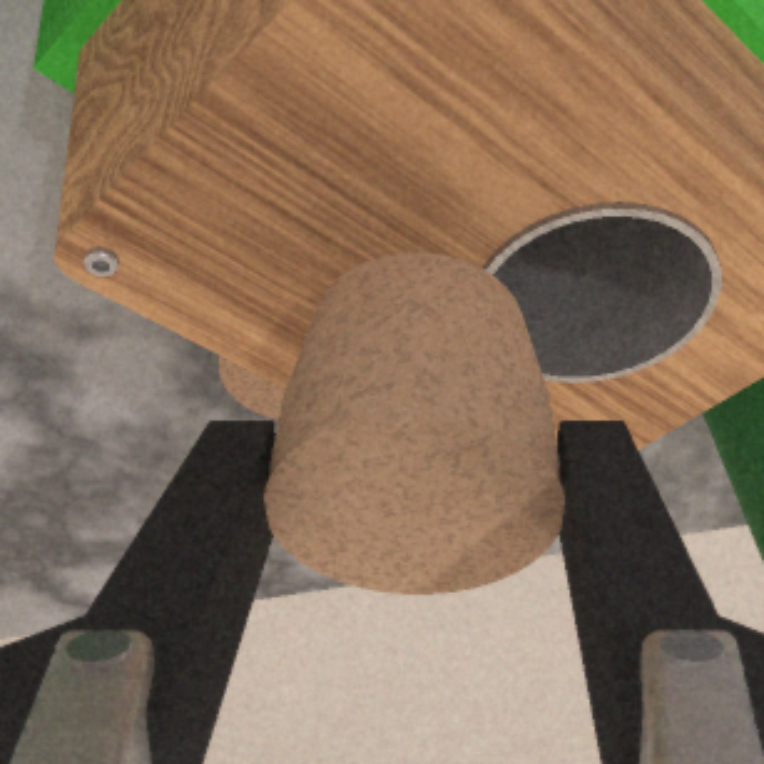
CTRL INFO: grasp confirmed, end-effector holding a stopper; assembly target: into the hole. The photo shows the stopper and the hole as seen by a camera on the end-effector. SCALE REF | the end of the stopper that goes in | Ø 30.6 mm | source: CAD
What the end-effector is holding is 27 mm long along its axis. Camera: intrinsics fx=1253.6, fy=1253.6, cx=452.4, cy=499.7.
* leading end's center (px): (419, 331)
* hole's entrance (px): (596, 302)
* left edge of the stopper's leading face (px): (317, 342)
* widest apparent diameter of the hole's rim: 234 px
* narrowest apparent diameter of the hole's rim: 154 px
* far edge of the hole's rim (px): (601, 375)
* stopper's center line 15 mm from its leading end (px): (416, 426)
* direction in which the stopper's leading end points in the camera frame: [0.00, -0.80, 0.60]
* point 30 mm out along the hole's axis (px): (632, 484)
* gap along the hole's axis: 13.7 mm
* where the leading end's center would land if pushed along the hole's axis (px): (411, 250)
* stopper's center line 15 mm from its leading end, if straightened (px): (428, 430)
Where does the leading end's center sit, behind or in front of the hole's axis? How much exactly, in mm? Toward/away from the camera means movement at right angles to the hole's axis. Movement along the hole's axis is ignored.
15.4 mm in front
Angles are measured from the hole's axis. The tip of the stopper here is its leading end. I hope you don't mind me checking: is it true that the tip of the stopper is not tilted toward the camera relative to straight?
Yes
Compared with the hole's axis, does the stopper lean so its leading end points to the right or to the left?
right
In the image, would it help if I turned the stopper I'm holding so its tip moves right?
No
